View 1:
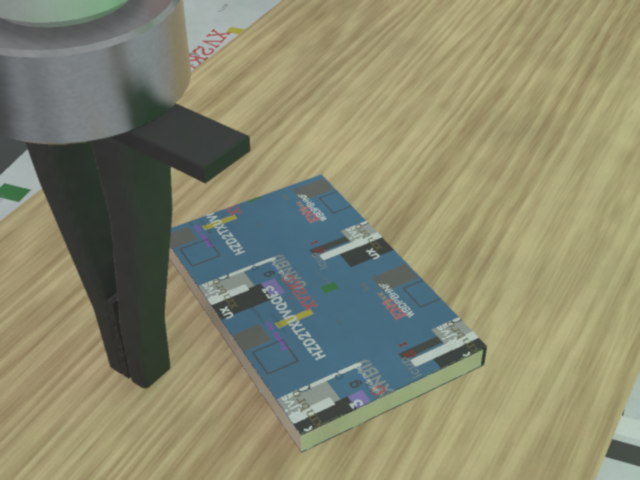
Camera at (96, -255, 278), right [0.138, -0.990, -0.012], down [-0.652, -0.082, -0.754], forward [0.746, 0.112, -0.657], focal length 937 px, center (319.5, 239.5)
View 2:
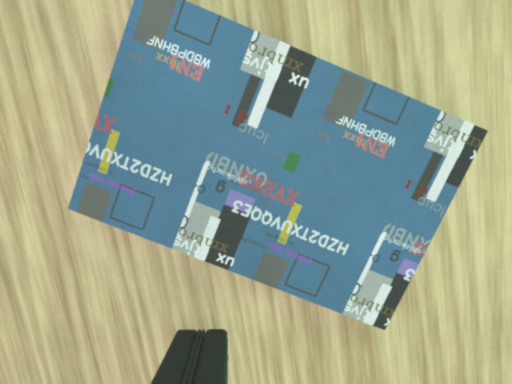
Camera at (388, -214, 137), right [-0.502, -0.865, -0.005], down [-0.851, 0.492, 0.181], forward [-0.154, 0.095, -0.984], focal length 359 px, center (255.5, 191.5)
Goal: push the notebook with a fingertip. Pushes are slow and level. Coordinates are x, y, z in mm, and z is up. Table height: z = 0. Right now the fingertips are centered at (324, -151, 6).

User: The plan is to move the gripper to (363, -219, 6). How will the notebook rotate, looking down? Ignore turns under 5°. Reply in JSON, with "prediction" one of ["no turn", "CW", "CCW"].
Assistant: {"prediction": "CCW"}
